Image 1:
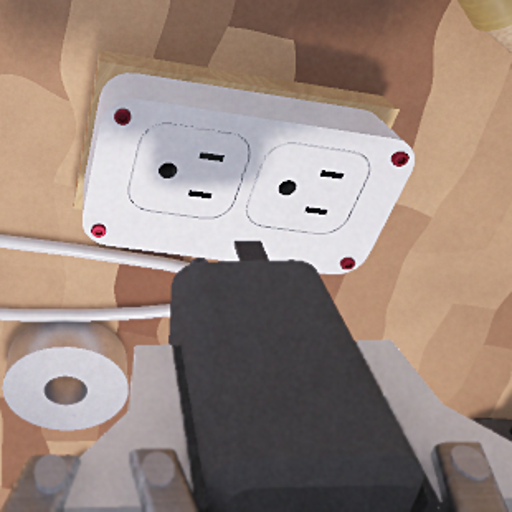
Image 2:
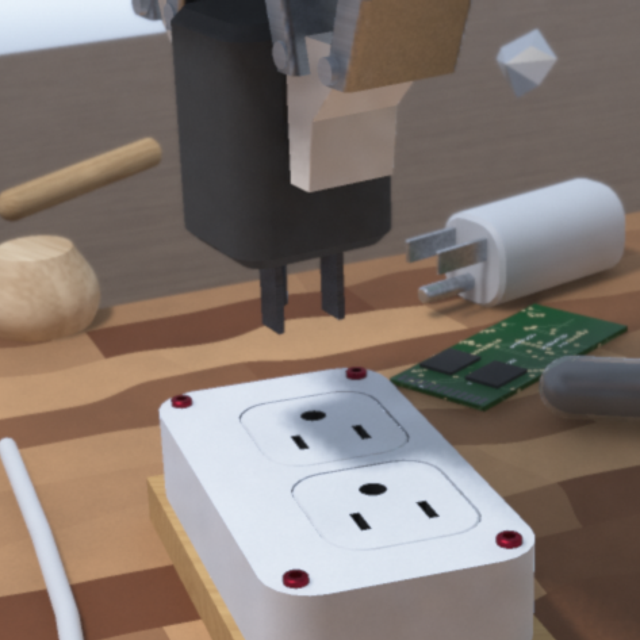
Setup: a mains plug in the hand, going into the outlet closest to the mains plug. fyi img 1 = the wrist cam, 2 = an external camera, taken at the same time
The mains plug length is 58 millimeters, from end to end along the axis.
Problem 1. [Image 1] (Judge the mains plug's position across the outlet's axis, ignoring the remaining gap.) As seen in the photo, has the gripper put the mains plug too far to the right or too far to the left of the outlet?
It has put it too far to the right.
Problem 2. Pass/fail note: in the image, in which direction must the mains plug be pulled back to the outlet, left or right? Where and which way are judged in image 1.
Left
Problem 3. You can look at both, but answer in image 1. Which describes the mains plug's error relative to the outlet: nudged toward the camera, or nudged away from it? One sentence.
It's nudged away from the camera.
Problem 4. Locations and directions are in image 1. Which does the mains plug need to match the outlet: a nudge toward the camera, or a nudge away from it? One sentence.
It needs a nudge toward the camera.
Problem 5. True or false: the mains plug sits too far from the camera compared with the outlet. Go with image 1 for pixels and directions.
True
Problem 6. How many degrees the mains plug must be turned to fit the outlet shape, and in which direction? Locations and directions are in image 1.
11° clockwise
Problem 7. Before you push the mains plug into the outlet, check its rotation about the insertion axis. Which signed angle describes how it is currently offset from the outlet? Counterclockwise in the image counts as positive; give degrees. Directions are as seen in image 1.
+11°
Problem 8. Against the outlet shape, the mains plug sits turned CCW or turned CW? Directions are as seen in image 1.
CCW
